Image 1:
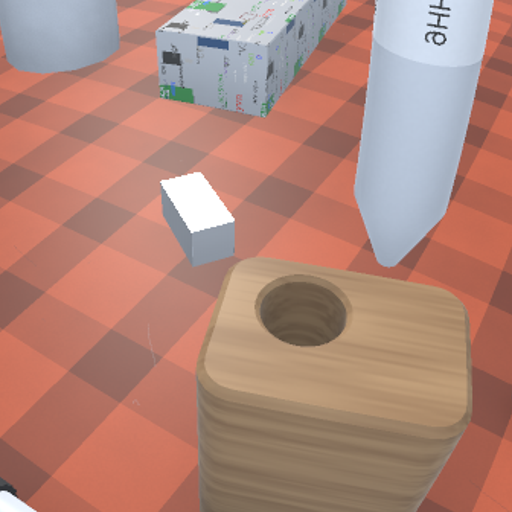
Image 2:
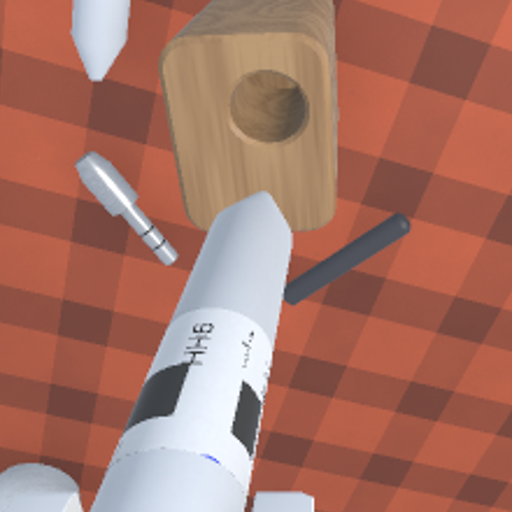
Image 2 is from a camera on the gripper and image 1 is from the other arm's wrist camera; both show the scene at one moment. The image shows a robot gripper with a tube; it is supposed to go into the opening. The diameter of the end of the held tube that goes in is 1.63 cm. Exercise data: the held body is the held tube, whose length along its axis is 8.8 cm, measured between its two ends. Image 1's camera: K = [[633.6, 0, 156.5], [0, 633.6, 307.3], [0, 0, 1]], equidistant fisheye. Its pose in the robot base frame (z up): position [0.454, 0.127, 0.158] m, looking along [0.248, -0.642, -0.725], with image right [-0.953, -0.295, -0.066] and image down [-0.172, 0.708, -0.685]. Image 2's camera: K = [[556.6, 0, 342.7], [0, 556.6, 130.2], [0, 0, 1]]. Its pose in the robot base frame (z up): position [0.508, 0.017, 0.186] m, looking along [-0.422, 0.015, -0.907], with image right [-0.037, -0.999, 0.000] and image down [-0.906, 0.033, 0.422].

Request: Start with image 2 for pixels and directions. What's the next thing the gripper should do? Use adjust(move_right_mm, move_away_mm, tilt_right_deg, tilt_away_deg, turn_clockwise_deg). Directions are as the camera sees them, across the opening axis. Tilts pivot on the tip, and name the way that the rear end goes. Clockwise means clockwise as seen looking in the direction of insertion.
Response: adjust(-4.4, -13.3, 2, 0, 0)
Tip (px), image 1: [387, 259]
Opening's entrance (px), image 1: [304, 309]
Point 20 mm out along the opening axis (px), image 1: [314, 233]
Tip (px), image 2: [262, 199]
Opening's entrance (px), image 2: [267, 110]
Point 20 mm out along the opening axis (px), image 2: [255, 148]
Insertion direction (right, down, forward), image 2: [0.00, -0.42, 0.91]
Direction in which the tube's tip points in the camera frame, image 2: [0.02, -0.41, 0.91]
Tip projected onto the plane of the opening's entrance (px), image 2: [271, 162]
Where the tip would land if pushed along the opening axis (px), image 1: [371, 321]
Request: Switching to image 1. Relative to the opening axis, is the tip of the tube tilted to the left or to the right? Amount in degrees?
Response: Right, 1 deg
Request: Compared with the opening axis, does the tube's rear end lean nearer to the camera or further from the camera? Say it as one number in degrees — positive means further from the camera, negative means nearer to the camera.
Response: -1
